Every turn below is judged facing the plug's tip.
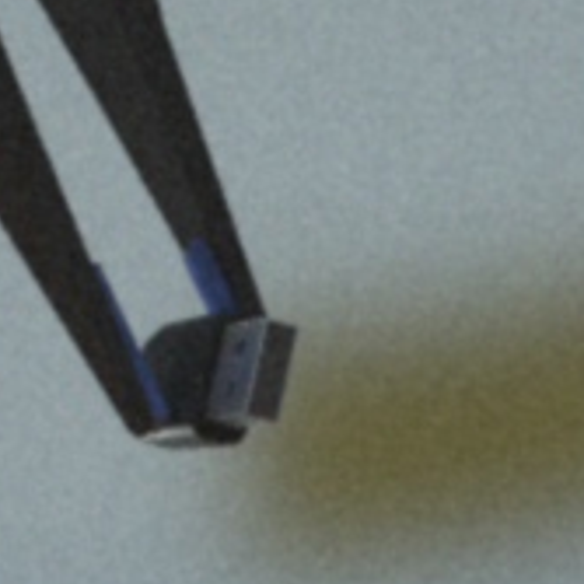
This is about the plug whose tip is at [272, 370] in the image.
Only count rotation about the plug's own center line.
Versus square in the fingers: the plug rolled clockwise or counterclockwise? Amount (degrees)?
29° clockwise
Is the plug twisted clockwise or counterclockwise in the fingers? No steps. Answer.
Clockwise
